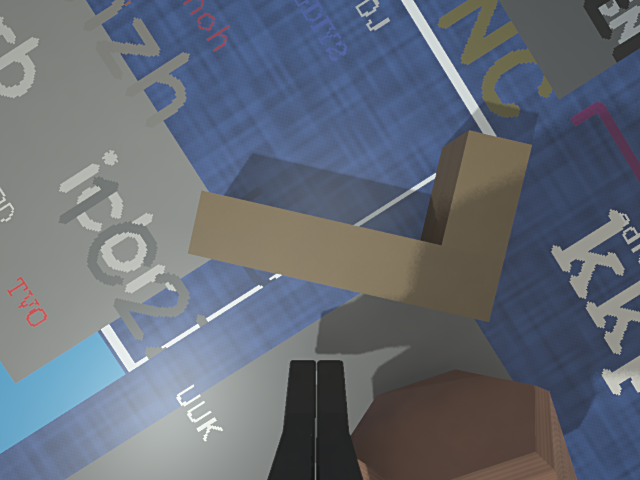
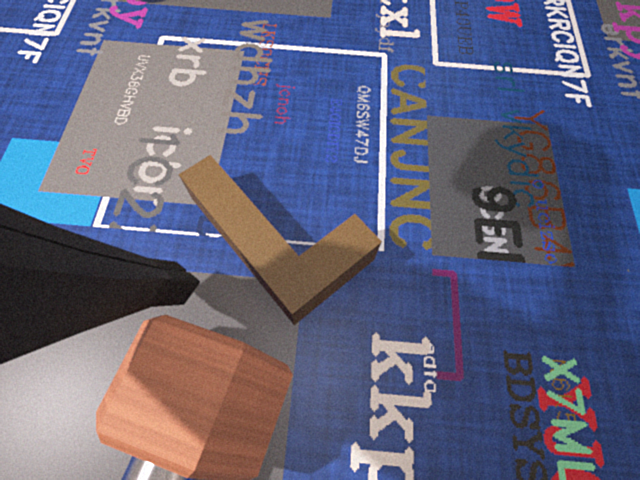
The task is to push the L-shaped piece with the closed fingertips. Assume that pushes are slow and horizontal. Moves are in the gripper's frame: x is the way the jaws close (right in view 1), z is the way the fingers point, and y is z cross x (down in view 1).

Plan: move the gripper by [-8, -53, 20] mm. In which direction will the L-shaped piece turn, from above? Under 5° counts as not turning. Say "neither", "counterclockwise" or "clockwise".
clockwise
